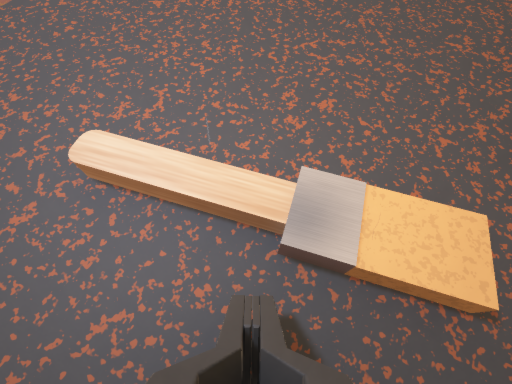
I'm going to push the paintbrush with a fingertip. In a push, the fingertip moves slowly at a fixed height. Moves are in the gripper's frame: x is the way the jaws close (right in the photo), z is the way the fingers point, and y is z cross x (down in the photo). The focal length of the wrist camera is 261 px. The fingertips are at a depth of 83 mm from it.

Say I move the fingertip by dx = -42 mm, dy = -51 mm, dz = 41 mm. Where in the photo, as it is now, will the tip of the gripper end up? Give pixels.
(158, 153)

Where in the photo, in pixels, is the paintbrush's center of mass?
(287, 208)

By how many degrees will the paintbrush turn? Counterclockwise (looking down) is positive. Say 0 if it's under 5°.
-13
